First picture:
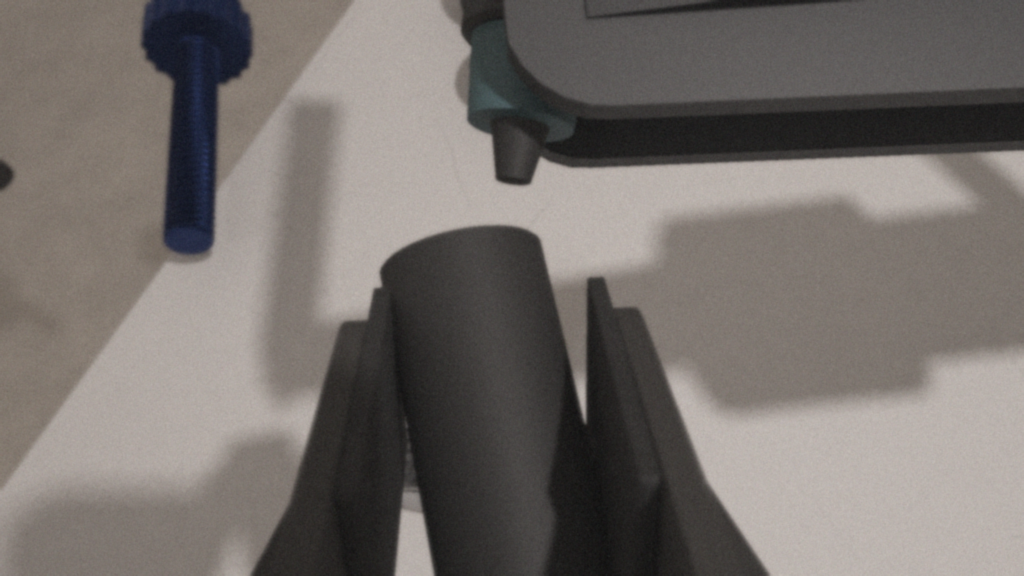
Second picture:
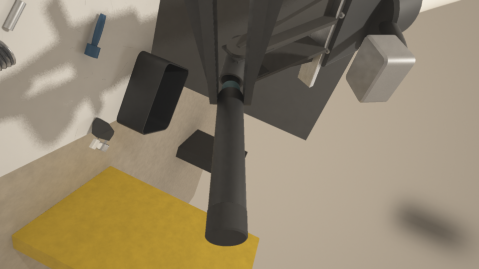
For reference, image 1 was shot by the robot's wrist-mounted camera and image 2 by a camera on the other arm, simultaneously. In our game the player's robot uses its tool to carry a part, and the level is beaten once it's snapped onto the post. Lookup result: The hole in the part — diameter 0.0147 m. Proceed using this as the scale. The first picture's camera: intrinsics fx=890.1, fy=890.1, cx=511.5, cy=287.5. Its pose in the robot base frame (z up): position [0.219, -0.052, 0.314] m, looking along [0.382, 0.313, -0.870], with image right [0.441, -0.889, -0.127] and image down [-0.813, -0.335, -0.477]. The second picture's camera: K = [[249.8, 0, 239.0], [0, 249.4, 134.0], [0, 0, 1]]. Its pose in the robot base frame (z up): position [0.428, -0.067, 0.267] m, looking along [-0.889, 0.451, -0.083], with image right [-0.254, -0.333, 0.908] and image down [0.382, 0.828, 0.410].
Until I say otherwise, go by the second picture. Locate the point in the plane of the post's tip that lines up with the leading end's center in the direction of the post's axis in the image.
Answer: [230, 88]
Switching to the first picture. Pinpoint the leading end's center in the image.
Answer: [460, 258]
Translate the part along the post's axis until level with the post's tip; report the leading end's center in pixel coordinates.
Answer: [471, 176]
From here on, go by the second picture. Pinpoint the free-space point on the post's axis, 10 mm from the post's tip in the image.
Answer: [231, 75]
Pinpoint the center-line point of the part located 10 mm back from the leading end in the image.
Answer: [233, 70]
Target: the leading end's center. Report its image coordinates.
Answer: [231, 81]
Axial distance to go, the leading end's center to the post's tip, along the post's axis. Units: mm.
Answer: 9 mm
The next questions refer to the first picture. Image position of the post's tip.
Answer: [513, 181]
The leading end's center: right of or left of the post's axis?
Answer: Left
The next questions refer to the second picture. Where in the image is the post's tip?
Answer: [230, 83]
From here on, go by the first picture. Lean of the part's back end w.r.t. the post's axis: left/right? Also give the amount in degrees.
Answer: 18 degrees right
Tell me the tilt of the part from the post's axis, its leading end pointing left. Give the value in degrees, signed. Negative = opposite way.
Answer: 18
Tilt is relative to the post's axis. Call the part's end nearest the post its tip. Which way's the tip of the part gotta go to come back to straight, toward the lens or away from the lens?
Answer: Toward
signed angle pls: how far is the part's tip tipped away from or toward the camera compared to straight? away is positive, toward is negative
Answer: +12°
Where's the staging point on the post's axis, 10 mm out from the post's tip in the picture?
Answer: [502, 270]
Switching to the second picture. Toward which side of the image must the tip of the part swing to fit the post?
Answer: Right
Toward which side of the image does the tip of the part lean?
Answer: Left
